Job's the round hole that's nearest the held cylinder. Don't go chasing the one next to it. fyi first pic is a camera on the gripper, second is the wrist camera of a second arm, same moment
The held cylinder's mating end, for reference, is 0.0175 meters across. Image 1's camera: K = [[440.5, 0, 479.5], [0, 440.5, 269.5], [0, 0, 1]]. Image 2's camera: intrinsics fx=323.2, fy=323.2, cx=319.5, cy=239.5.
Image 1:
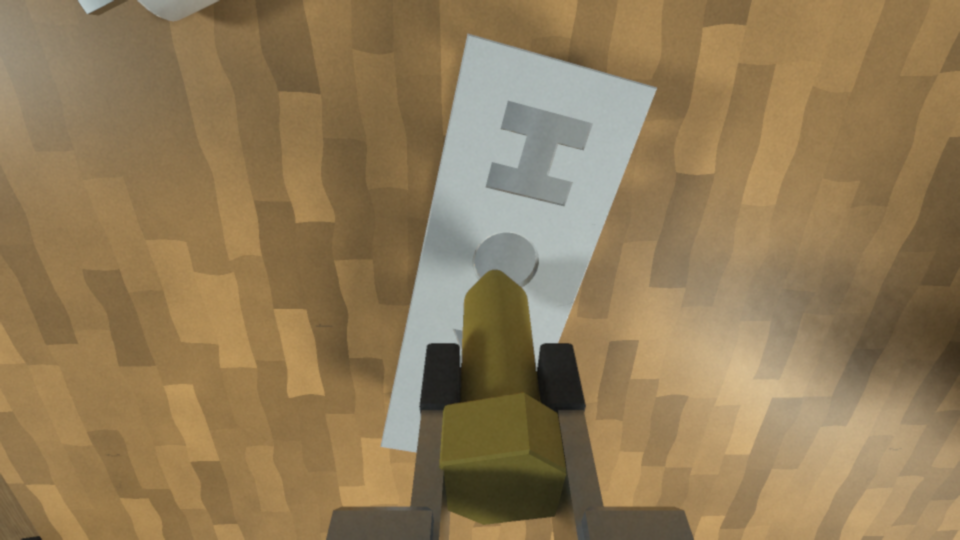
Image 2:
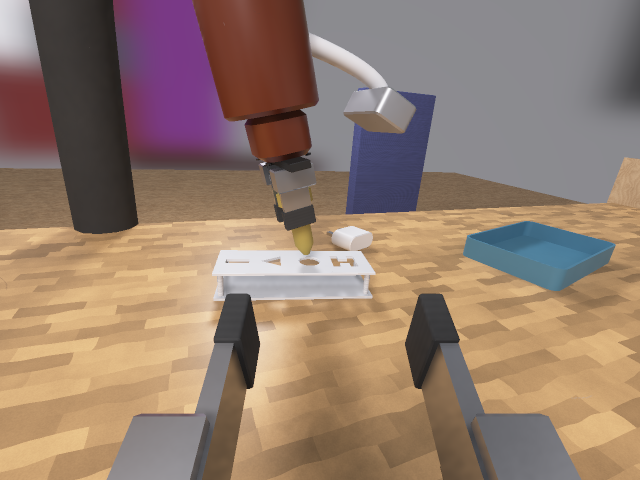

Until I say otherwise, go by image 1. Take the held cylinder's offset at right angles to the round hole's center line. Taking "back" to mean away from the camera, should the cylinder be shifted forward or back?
forward
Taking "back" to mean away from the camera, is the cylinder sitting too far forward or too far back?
too far back
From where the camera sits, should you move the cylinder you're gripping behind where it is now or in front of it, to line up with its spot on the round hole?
In front
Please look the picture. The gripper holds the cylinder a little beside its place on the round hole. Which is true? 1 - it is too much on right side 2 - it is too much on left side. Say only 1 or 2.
2
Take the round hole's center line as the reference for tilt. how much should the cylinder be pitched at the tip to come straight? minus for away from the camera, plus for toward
-13.6°
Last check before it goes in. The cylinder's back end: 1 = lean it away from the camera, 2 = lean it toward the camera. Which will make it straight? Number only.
2
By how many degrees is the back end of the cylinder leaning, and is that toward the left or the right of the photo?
3.7°, toward the left.
